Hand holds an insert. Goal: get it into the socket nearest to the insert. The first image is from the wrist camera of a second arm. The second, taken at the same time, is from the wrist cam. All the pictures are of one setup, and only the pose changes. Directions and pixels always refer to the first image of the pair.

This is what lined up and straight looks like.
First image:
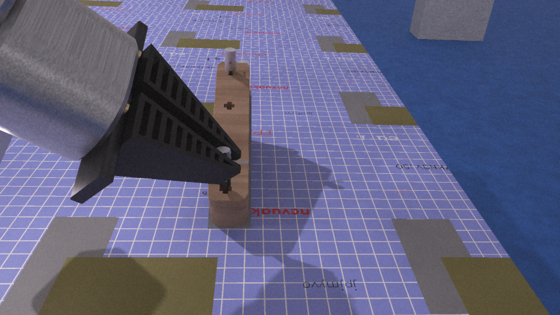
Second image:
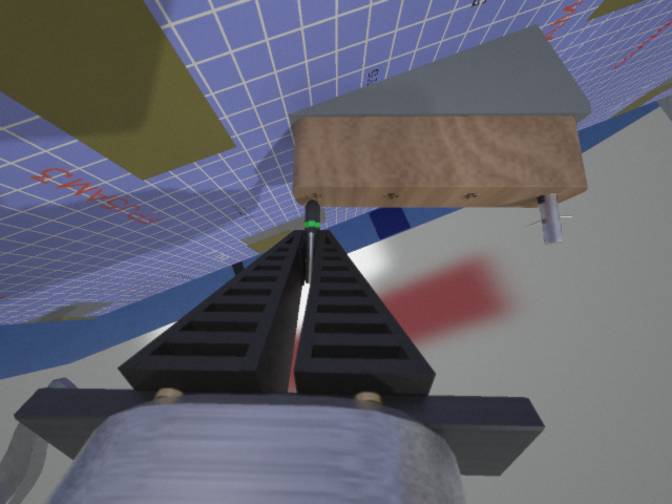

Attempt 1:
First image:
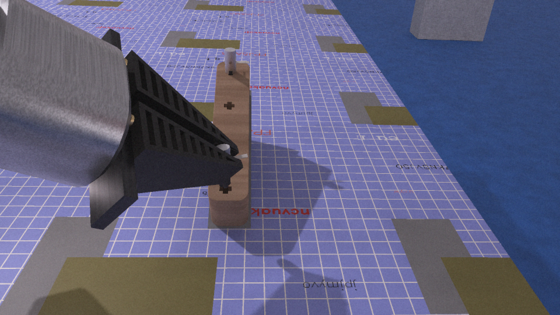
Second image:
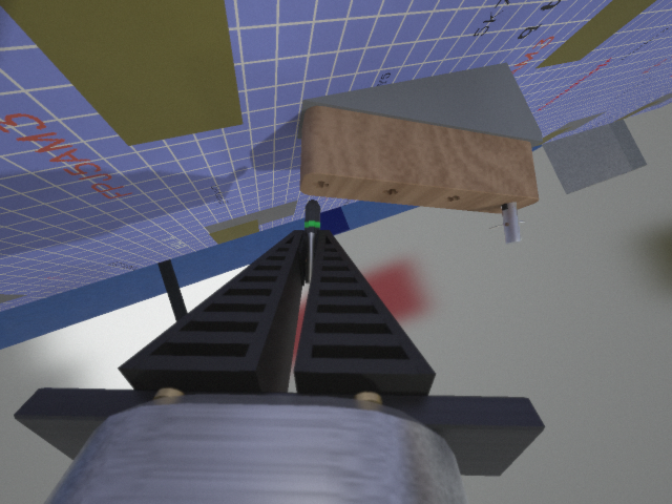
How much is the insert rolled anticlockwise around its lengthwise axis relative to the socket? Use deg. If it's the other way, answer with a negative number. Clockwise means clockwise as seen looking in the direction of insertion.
15

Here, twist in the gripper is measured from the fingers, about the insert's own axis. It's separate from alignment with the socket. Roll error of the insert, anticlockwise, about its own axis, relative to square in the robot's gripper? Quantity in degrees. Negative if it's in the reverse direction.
1

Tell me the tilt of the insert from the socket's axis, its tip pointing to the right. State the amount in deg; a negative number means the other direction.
0

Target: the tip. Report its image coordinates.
(224, 185)
